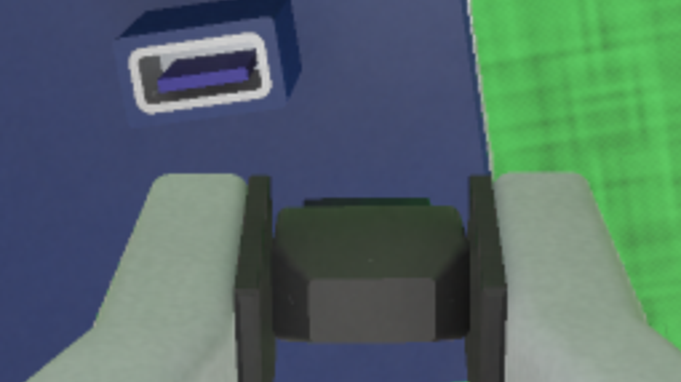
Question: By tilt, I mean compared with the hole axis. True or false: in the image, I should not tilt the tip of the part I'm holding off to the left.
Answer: True
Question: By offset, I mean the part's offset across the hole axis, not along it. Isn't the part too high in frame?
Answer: No
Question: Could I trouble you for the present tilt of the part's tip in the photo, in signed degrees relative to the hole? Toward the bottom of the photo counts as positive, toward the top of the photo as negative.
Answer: +3°
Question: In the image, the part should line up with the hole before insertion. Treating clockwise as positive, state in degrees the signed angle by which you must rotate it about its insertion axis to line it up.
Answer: -8°
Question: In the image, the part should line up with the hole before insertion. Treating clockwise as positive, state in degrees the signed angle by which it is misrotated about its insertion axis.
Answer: +8°
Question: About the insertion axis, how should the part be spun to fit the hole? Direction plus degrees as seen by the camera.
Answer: CCW 8°
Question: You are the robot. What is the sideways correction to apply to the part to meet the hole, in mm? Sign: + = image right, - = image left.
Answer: -18.7 mm
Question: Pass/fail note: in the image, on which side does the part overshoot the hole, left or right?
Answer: Right
